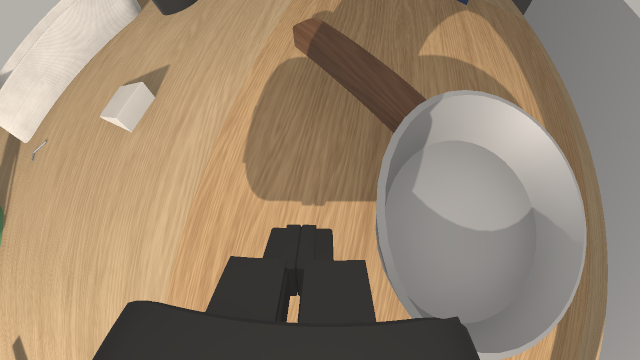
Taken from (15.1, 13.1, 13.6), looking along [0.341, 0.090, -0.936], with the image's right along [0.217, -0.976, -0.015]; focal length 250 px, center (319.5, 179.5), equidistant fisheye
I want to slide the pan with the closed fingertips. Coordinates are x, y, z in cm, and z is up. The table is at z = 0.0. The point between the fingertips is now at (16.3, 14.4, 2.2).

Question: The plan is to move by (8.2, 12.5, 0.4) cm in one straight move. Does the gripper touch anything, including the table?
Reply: No

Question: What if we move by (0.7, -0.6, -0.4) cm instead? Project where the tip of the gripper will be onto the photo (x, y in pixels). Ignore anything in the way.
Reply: (318, 227)

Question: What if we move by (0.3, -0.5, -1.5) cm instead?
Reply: (314, 239)

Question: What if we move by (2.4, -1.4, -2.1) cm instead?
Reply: (340, 207)

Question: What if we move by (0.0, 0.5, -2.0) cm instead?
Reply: (295, 241)

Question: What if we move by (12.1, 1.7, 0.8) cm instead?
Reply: (322, 43)
